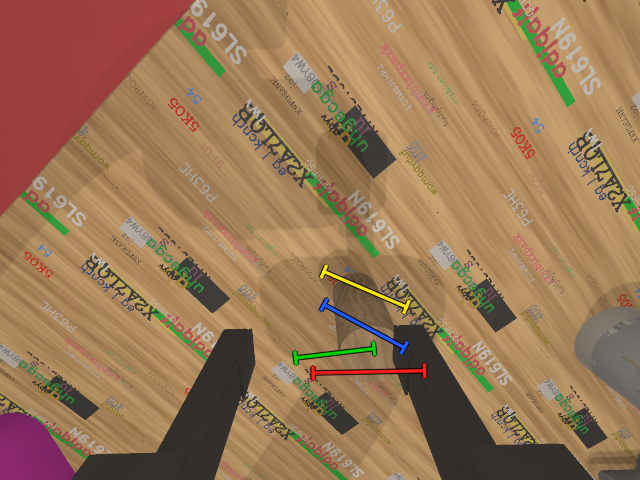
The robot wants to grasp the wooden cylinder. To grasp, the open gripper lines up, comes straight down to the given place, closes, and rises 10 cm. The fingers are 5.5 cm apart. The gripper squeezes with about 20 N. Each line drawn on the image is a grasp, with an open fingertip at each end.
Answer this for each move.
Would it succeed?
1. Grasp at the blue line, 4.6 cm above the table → Yes
